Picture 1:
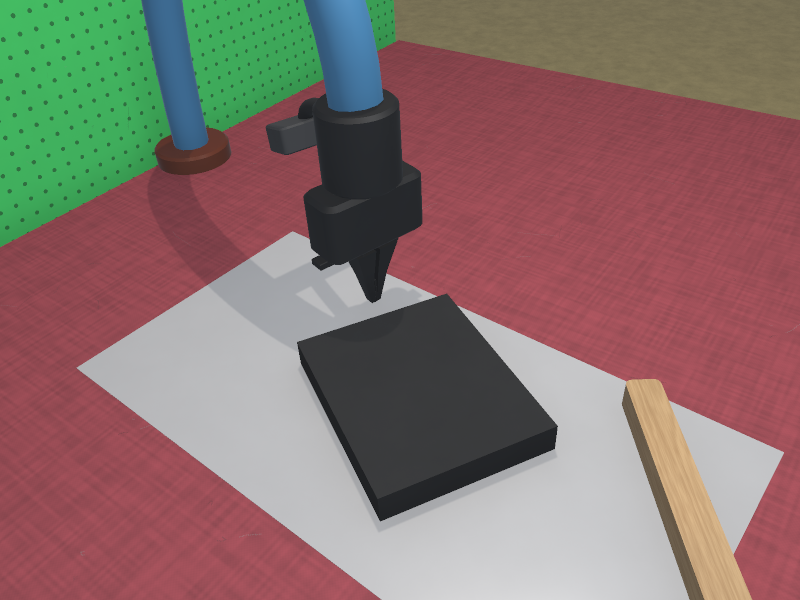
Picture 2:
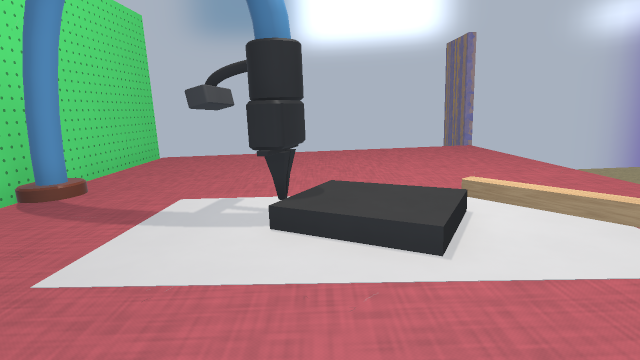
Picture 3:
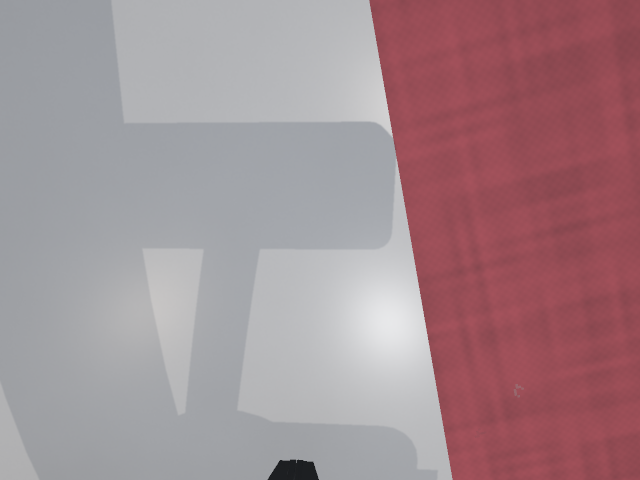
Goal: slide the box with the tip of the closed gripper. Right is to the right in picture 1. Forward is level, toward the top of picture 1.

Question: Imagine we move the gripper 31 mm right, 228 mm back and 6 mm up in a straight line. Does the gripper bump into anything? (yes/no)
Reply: yes
